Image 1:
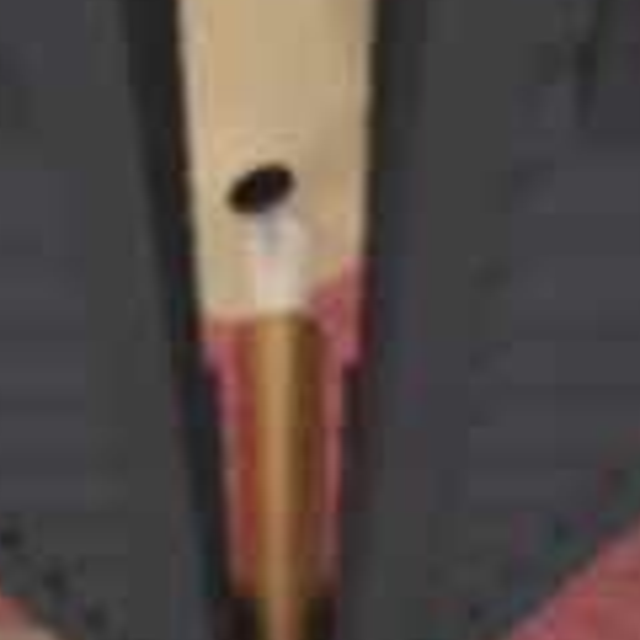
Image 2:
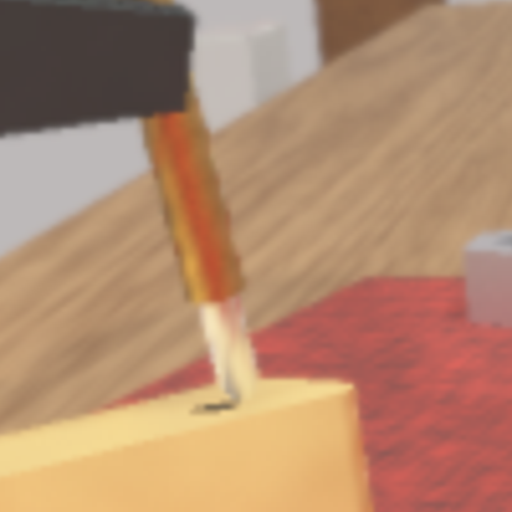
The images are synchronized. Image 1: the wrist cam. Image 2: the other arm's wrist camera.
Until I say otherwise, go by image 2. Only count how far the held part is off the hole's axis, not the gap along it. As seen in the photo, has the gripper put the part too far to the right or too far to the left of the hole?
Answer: It has put it too far to the right.

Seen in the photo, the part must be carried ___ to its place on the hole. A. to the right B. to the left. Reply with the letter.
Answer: B

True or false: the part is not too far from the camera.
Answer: False

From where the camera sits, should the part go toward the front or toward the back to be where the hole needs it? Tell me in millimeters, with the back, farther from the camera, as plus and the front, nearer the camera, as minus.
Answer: -2 mm

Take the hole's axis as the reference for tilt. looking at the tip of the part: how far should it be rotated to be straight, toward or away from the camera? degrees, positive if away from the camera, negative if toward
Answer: -21°

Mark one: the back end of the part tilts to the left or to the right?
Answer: left

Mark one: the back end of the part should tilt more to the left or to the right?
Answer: right
